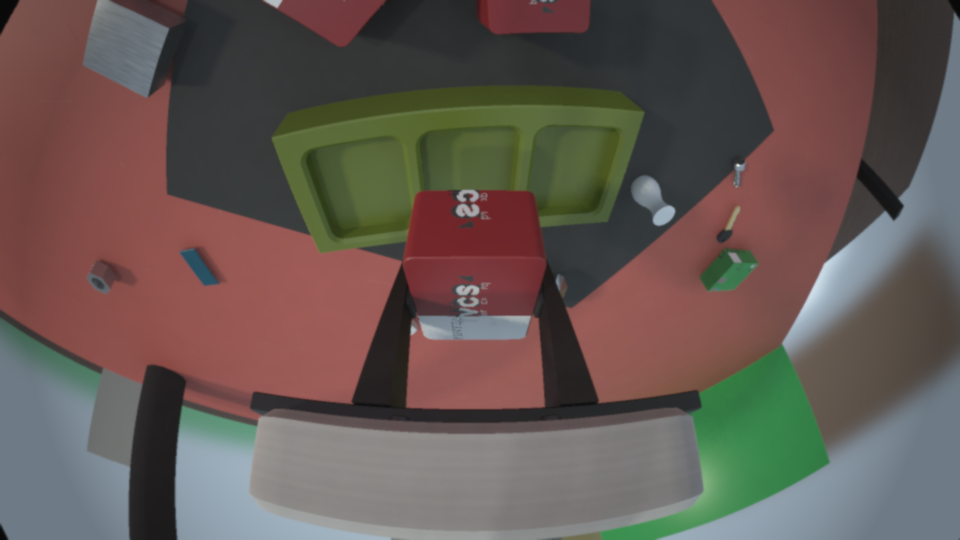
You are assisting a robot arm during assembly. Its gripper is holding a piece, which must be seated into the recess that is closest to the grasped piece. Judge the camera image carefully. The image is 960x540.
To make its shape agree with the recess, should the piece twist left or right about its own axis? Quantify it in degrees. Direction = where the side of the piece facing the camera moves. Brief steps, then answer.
Across its leading end, its midline runs from [422, 242] to [527, 242]
Matched to the recess, that would run from [422, 241] to [527, 242]
So it's rolled about 1° left
Final answer: Right, 1°
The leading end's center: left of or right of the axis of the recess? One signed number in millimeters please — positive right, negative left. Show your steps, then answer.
Leading end at [475, 242], recess at [471, 182]
Gap along the axis ≈ 44.2 mm
Pushed straight in, it lands at [460, 174]
Its miss has a component of 9.0 px left
Scale that way ≈ 2.13 px/mm
Offset = 9.0 / 2.13 = 4.2 mm
Final answer: -4.2
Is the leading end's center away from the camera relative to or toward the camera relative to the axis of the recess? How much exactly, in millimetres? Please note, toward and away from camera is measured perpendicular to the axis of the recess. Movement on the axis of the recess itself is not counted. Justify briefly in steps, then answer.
Leading end at [475, 242], recess at [471, 182]
Gap along the axis ≈ 44.2 mm
Pushed straight in, it lands at [460, 174]
Its miss has a component of 10.3 px toward the camera
Scale that way ≈ 1.7 px/mm
Offset = 10.3 / 1.7 = 6.1 mm
Final answer: Toward, 6.1 mm
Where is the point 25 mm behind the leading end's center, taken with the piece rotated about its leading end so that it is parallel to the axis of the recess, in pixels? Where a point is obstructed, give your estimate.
[487, 296]
